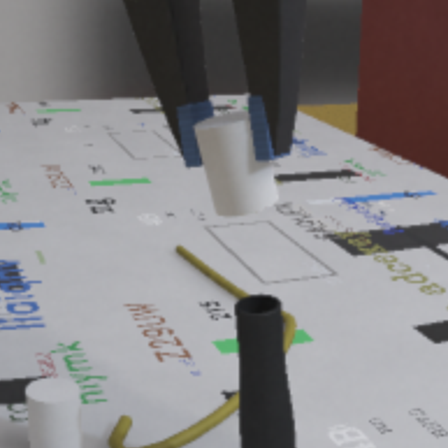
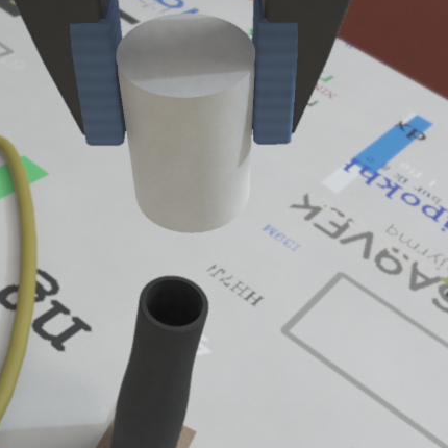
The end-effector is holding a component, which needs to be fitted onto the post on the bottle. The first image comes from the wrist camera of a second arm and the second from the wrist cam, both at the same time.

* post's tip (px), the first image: (258, 304)
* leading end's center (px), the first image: (247, 205)
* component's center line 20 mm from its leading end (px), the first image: (233, 150)
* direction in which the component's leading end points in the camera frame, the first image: [0.23, 0.96, 0.15]
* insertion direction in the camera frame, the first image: [0.07, 0.97, 0.23]
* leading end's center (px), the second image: (192, 191)
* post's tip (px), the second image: (174, 302)
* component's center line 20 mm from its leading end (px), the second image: (188, 109)
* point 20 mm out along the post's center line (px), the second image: (186, 249)
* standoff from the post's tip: 38 mm
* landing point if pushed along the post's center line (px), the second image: (169, 303)
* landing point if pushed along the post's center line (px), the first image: (254, 304)
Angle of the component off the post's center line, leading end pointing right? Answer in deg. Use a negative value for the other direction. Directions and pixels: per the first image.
9
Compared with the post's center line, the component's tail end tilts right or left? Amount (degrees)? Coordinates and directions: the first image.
9° left
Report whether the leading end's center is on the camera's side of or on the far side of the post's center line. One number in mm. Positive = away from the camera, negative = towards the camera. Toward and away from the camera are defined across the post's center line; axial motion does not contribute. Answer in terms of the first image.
0
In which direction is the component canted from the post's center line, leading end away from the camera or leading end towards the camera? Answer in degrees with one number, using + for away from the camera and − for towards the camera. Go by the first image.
-5
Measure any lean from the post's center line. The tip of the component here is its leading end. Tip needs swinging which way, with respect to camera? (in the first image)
Away from the camera.
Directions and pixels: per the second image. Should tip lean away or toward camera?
toward
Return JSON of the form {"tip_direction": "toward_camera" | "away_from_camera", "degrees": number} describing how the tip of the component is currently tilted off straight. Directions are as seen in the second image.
{"tip_direction": "away_from_camera", "degrees": 2}
